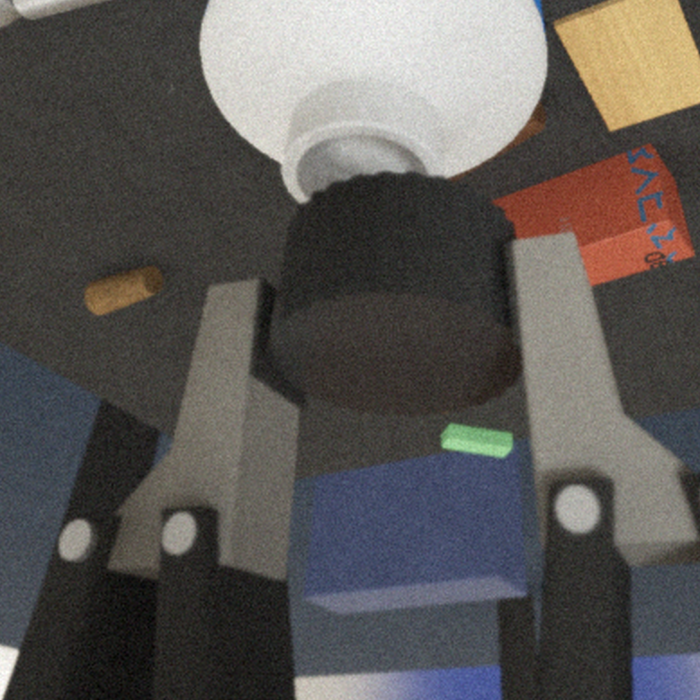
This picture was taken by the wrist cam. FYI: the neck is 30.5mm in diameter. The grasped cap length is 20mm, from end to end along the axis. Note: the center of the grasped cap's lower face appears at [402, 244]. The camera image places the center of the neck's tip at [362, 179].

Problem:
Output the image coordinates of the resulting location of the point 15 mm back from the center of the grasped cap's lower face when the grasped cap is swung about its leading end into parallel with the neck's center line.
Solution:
[398, 329]

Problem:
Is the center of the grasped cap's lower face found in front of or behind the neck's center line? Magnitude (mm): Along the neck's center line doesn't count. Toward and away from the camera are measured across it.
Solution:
In front, 8.9 mm

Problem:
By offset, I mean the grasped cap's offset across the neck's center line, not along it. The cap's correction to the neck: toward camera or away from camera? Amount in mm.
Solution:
Away from camera, 8.9 mm.

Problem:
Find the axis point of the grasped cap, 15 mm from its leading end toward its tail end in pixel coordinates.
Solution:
[398, 329]

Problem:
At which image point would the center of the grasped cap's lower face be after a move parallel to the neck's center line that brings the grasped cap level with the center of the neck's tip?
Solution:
[406, 151]

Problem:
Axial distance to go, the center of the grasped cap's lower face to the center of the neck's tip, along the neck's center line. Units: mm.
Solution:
20.1 mm

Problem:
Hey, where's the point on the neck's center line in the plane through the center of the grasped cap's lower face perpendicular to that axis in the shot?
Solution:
[353, 271]

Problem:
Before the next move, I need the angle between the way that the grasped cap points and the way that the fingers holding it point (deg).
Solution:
8 degrees
